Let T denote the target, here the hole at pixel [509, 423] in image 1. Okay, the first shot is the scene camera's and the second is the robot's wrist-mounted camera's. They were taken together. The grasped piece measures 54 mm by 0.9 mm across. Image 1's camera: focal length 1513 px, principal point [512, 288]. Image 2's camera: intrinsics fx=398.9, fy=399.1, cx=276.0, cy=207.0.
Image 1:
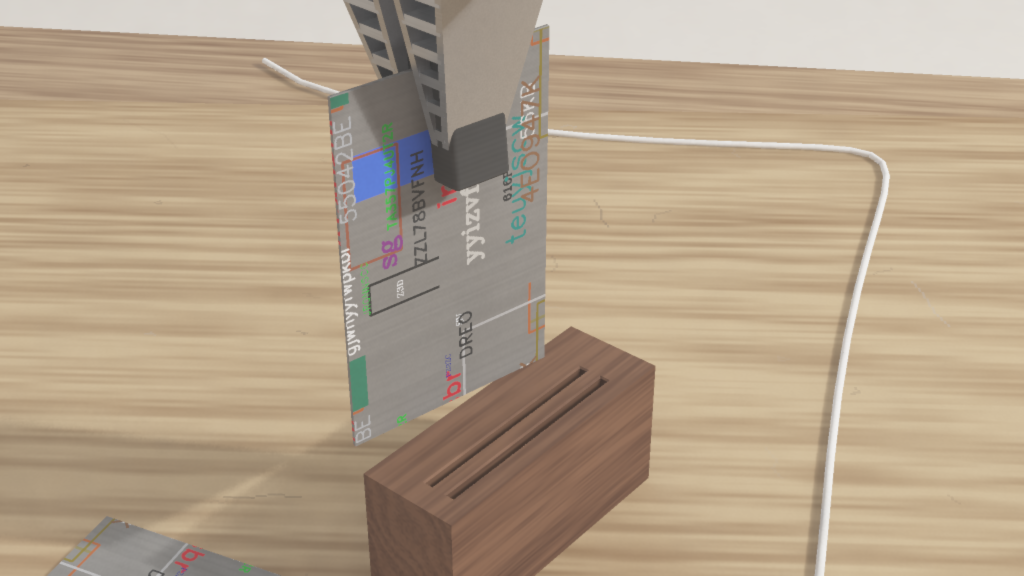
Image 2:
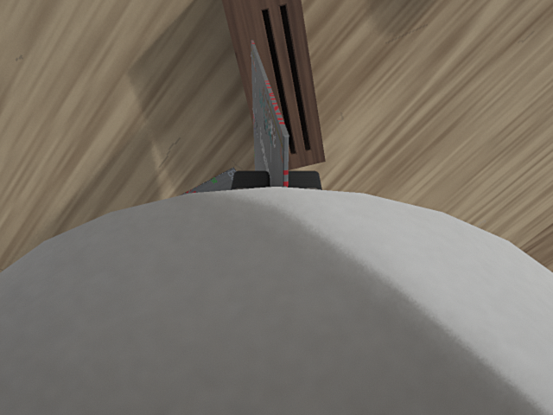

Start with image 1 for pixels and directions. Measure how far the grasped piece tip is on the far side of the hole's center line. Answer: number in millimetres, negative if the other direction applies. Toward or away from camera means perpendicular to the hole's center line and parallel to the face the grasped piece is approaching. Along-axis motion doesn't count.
3.2
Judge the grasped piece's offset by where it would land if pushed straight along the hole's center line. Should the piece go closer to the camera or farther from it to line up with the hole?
Closer
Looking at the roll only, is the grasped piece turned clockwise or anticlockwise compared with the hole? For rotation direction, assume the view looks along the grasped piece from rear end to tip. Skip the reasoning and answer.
clockwise
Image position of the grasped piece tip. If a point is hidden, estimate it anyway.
[452, 399]
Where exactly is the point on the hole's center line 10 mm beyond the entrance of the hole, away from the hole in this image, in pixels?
[509, 388]
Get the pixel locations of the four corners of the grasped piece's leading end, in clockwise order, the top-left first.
[358, 442], [537, 358], [539, 359], [360, 444]
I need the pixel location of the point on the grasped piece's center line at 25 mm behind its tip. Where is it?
[450, 310]
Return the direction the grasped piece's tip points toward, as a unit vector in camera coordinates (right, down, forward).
[0.00, 0.83, 0.56]
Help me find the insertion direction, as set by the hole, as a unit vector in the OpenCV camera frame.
[0.00, 0.83, 0.55]
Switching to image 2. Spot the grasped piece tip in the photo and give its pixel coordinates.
[254, 116]
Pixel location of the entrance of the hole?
[280, 89]
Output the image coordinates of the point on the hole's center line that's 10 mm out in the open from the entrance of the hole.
[283, 97]
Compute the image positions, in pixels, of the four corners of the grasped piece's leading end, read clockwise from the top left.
[250, 44], [253, 44], [257, 176], [255, 177]
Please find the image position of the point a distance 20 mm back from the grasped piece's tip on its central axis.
[258, 136]
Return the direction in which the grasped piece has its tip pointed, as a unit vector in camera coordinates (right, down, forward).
[-0.12, -0.53, 0.84]
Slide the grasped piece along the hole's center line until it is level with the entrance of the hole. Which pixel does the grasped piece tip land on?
[253, 112]
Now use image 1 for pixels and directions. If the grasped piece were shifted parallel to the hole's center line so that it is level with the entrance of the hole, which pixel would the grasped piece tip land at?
[453, 415]
